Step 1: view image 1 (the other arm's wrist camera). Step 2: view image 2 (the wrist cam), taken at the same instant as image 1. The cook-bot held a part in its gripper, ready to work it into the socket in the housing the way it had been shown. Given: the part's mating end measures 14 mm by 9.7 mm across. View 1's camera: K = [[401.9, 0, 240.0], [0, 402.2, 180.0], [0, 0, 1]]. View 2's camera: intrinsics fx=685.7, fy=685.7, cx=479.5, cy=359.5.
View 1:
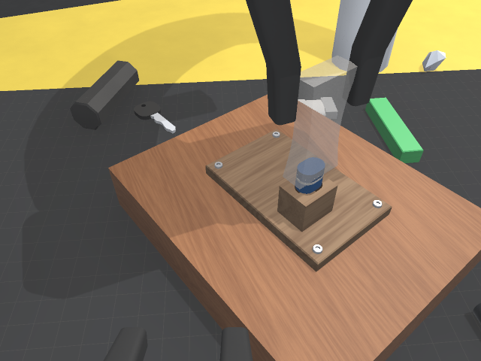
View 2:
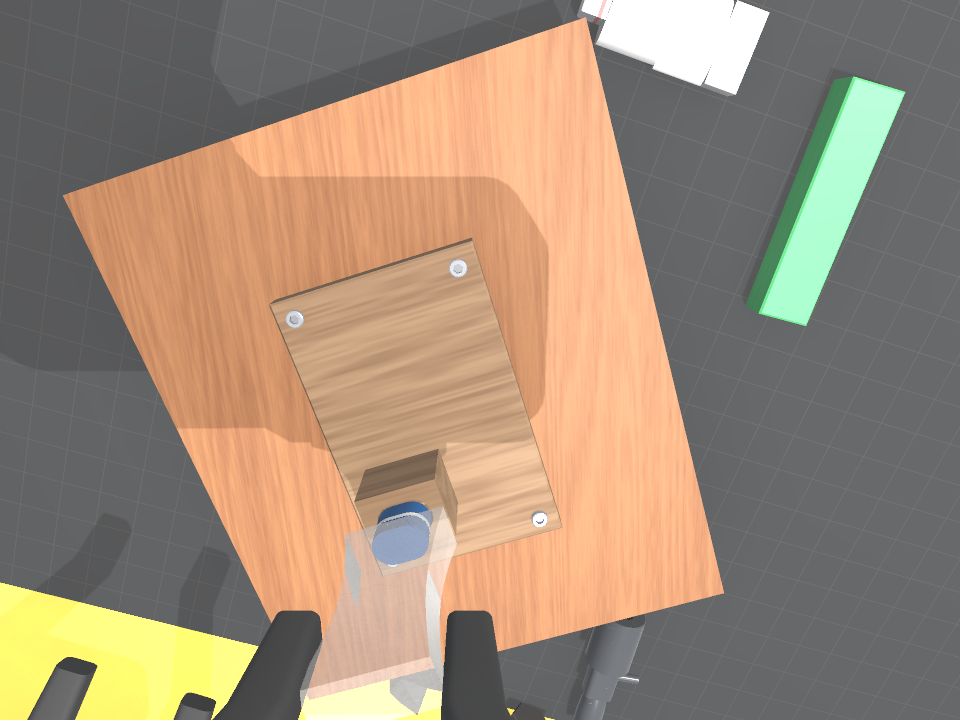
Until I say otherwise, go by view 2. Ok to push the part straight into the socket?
Yes. It's lined up and straight, so guide it straight in.
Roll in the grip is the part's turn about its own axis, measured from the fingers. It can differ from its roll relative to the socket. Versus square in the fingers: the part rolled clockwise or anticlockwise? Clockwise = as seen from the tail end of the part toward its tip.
anticlockwise
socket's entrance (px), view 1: (308, 185)
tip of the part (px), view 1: (308, 185)
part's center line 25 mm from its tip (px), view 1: (314, 144)
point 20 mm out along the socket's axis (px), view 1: (313, 153)
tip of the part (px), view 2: (405, 519)
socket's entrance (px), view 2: (405, 519)
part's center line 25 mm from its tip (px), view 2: (394, 577)
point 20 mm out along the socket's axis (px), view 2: (396, 564)
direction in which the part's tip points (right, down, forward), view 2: [-0.01, -0.31, 0.95]
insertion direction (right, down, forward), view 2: [0.00, -0.31, 0.95]
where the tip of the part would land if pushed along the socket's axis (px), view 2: (405, 518)
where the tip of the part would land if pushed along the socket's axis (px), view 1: (308, 185)
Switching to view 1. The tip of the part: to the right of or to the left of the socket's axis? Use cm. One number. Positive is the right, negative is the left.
-0.02
